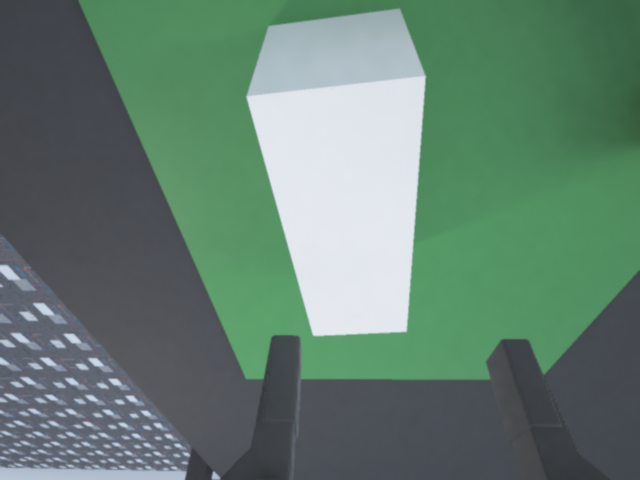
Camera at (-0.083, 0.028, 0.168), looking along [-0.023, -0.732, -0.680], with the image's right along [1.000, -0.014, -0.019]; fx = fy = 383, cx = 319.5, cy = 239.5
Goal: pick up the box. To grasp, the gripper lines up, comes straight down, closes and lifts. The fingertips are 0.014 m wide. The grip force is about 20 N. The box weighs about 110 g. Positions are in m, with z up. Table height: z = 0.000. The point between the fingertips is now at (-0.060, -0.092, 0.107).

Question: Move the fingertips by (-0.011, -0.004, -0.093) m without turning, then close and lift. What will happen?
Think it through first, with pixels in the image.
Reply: Open fingertips: (289, 183) and (415, 184)
Their height above the table: 0.014 m
Way in: clear.
The fingers overlap it by 0.046 m from their tips.
Width at the pads: 0.053 m
Once gripped, the pads press on it about 5° from head-on.
Weight: about 110 g
Center of mass: (348, 203), 0.002 m horizontally from the middle of where it's gripped
The pads can hold that.
Answer: It's held firmly, and lifts cleanly.

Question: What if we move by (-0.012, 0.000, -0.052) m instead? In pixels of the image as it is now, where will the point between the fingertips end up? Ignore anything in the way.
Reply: (355, 235)

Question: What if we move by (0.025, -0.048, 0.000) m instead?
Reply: (440, 403)

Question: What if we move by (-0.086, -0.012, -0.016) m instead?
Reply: (167, 323)

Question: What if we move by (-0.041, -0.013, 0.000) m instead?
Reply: (278, 364)

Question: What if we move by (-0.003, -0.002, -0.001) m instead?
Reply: (387, 347)

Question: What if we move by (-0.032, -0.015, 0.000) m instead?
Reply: (304, 367)

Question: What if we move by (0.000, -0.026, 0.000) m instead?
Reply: (387, 380)
